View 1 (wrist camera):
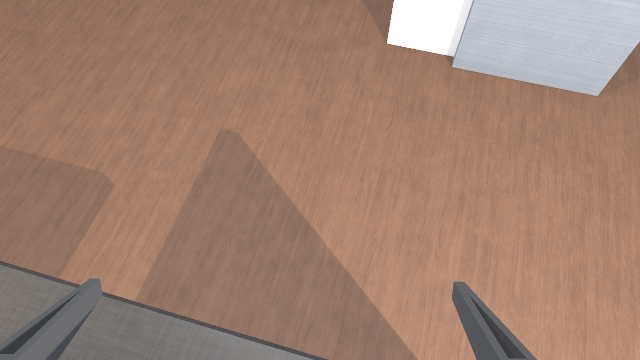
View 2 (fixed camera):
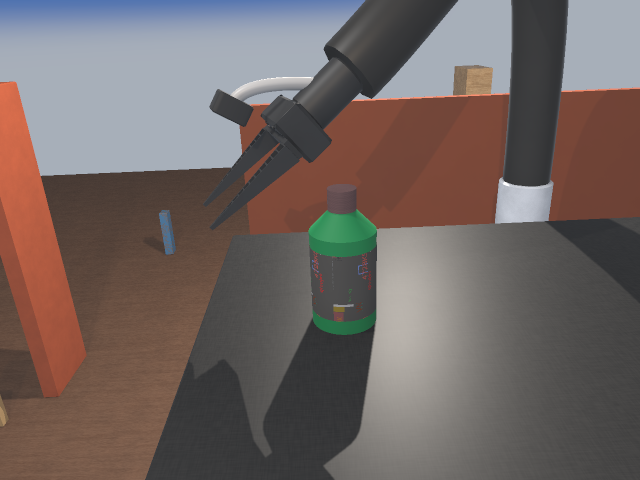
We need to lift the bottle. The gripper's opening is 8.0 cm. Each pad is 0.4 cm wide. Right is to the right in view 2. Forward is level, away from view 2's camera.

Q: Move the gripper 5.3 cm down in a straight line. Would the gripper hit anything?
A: No.
